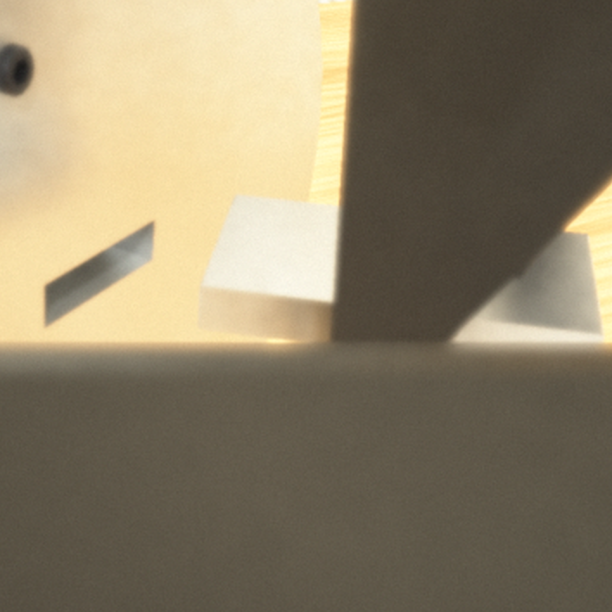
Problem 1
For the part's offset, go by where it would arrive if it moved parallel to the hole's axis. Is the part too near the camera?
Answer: Yes
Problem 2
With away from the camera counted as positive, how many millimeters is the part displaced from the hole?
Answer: -3.7 mm
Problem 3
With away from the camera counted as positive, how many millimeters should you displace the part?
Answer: 3.7 mm
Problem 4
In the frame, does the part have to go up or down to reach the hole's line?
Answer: It has to go down in the frame.
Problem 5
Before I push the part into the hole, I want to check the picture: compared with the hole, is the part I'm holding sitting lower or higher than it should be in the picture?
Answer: higher
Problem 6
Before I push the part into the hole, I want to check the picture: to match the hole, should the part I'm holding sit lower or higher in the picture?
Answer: lower
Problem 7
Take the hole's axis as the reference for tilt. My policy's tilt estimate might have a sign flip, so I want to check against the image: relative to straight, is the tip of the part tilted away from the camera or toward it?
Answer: The tip is tilted toward the camera.
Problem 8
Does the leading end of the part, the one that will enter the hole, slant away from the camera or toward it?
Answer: toward
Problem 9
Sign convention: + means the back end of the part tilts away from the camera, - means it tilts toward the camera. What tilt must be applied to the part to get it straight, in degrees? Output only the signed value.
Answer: -18
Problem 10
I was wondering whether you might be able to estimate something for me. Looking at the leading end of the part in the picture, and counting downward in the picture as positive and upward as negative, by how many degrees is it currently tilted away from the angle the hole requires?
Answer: +11°
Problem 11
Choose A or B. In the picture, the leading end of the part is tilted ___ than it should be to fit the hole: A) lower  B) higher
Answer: A
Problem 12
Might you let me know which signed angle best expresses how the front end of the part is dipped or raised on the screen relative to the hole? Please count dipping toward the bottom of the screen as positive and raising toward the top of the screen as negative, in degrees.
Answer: +11°
